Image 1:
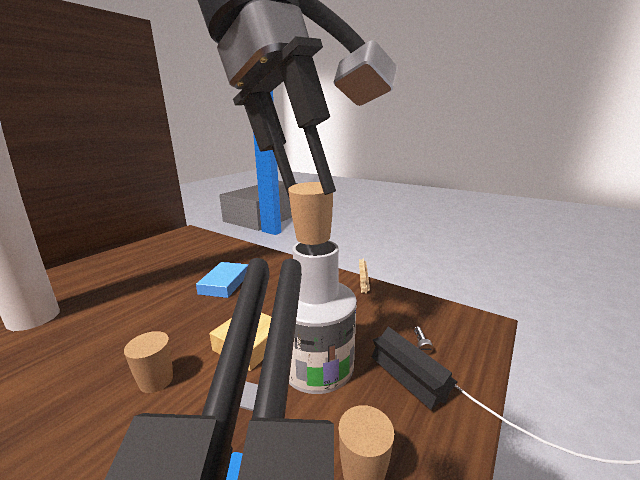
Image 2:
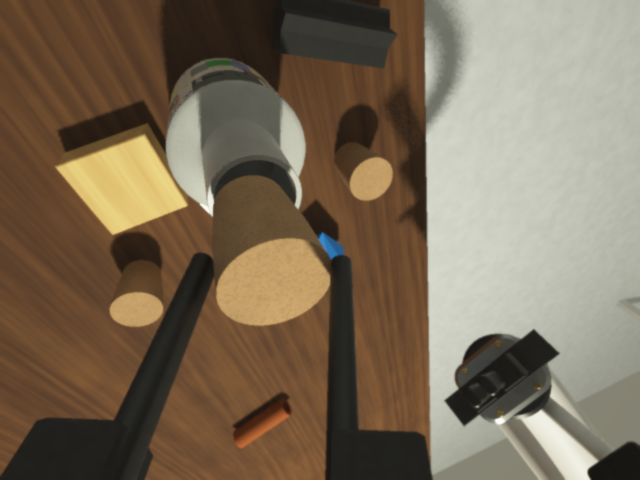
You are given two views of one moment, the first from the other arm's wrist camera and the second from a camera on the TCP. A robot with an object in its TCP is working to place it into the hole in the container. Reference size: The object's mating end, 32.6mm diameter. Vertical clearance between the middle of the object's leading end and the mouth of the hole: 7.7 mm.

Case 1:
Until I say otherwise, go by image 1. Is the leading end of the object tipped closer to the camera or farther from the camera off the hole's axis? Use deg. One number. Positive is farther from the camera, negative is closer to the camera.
3
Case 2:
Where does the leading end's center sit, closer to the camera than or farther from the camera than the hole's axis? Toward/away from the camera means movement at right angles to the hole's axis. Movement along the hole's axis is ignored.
farther
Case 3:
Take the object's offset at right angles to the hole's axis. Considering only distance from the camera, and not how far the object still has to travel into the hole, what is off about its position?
It is too far from the camera
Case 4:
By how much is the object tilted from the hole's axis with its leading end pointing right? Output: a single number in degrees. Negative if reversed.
2
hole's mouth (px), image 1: (315, 247)
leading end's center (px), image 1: (313, 237)
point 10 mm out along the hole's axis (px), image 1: (315, 236)
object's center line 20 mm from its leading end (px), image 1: (312, 214)
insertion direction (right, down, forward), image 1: [0.01, 0.93, 0.37]
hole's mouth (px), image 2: (256, 199)
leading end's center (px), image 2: (250, 208)
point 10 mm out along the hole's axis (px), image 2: (261, 211)
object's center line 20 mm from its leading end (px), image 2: (262, 240)
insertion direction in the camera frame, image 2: [-0.32, -0.55, 0.77]
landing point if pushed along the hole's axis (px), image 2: (247, 198)
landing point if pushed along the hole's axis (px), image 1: (313, 245)
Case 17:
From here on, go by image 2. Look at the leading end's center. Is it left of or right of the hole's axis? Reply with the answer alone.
left
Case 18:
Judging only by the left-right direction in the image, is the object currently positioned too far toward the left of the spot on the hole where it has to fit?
Yes
